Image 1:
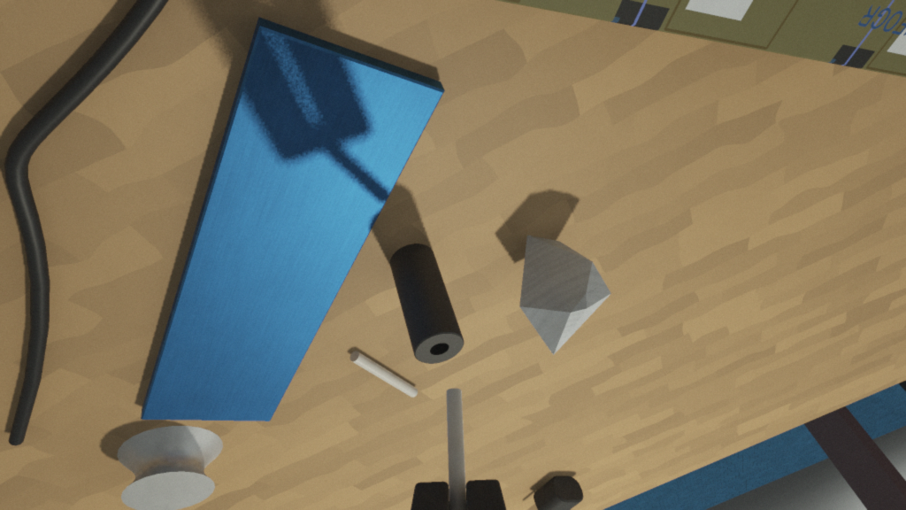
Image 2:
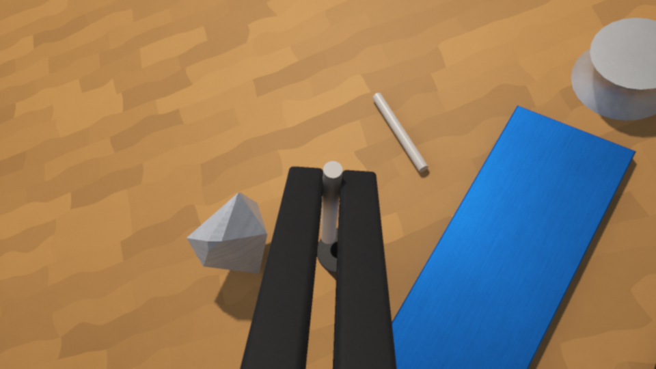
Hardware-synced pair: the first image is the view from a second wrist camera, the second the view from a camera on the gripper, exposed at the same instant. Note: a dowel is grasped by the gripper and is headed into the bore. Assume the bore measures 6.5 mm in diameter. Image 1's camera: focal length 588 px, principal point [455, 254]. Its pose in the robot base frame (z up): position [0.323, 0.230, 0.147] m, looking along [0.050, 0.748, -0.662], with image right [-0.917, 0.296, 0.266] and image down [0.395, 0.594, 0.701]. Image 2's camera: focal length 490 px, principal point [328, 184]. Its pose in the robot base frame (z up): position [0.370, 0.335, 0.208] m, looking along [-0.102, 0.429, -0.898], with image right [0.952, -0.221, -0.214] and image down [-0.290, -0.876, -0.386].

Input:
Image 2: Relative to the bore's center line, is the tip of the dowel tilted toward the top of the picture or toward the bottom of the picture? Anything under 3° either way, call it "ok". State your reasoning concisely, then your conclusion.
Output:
Tip at [328, 237]
30 mm back along its center line: [330, 197]
If it were straight, that would be at [304, 205]
The difference has a component of 6.9 px toward the top of the picture
At about 3.41 px/mm, that's 6.9 / 3.41 = 2.0 mm
Its back end leans asin(2.0 / 30) = 4° that way, so its tip points toward the bottom of the picture
Answer: Down
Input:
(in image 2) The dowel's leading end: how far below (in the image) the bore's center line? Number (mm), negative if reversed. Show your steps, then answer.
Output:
Tip at [328, 237], bore at [339, 249]
Gap along the axis ≈ 16.3 mm
Pushed straight in, it lands at [337, 250]
Its miss has a component of 0.6 px toward the bottom of the picture
Scale that way ≈ 2.71 px/mm
Offset = 0.6 / 2.71 = 0.2 mm
Answer: 0.2
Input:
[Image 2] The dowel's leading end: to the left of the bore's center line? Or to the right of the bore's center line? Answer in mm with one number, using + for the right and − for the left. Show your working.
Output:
Tip at [328, 237], bore at [339, 249]
Gap along the axis ≈ 16.3 mm
Pushed straight in, it lands at [337, 250]
Its miss has a component of 1.1 px to the left
Scale that way ≈ 2.74 px/mm
Offset = 1.1 / 2.74 = 0.4 mm
Answer: -0.4
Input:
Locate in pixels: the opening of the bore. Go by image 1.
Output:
[439, 349]
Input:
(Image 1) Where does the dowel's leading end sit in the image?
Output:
[453, 391]
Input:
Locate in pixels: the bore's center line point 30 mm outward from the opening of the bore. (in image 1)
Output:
[465, 432]
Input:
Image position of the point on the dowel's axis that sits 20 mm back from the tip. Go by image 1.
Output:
[456, 456]
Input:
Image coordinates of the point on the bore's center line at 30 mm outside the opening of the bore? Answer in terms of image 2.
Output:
[319, 223]
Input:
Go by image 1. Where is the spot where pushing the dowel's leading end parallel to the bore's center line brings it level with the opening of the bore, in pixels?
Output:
[440, 348]
